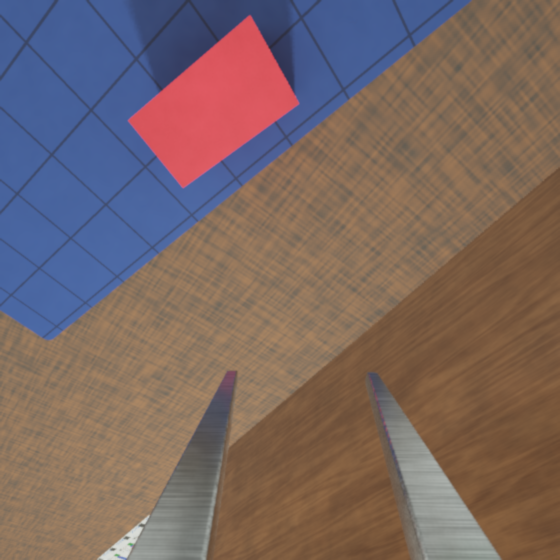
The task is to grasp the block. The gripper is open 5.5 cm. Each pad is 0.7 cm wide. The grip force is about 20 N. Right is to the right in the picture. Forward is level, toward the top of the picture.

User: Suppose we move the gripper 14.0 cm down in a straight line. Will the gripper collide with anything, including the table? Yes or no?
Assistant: No
